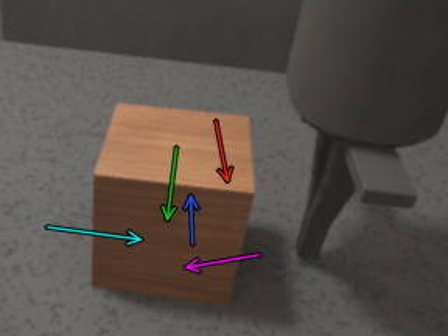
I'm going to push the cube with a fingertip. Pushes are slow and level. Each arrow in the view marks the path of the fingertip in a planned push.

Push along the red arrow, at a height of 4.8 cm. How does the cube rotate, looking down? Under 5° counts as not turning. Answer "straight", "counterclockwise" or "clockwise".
clockwise
